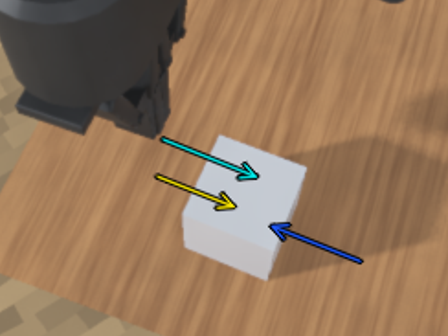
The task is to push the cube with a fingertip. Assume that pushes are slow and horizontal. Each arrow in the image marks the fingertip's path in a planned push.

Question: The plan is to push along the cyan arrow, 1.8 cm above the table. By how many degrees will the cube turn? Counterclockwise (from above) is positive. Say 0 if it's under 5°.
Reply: -37
